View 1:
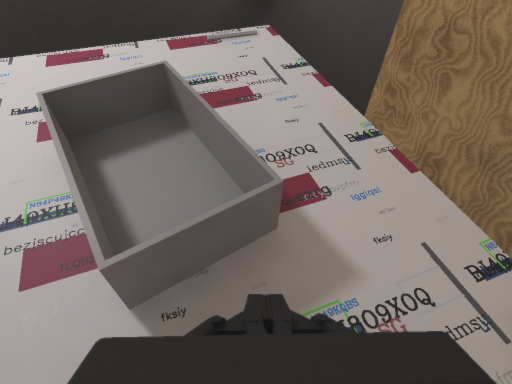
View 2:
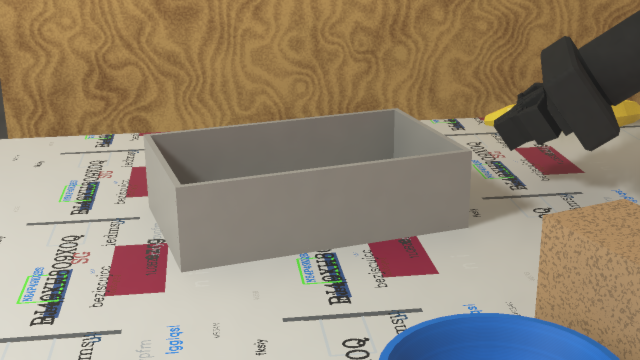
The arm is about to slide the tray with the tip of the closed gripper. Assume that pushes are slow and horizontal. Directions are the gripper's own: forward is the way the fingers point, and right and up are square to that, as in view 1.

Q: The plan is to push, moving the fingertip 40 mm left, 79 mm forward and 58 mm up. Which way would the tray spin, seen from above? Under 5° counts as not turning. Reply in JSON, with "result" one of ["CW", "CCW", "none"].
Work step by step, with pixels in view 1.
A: The push goes from (264, 314) to (201, 175).
In view 1, it goes mostly up.
The center of mass is at (154, 165). Projected to the push's height, it's at (147, 144).
The push's line passes right of the center of mass.
Pushing up, right of the center of mass, turns it counterclockwise.
Answer: {"result": "CCW"}
